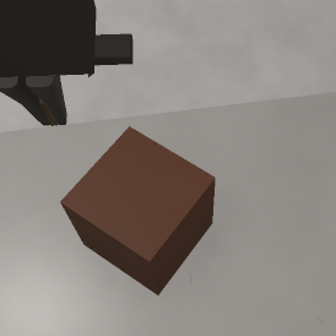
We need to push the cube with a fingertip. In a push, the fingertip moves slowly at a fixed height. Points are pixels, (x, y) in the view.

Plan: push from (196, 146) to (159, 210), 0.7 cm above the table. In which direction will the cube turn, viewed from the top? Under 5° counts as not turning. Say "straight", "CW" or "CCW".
straight
